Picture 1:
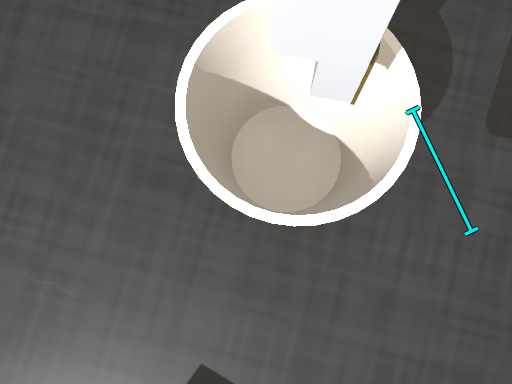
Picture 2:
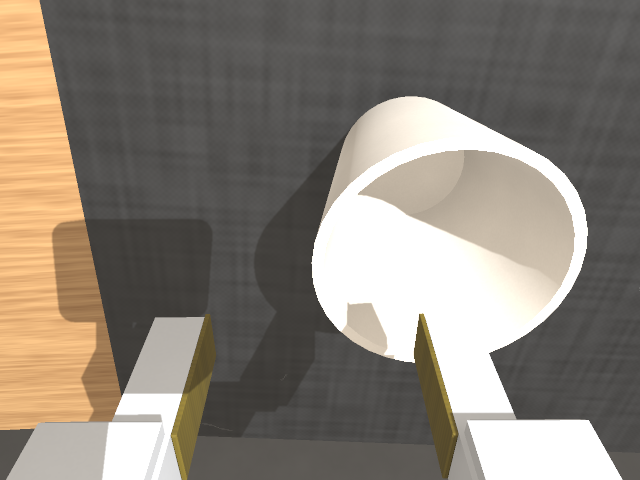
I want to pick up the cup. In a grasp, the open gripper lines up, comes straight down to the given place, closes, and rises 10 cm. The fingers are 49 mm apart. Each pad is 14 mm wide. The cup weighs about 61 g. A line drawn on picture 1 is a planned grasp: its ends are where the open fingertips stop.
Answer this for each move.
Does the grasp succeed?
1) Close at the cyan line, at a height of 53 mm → No.
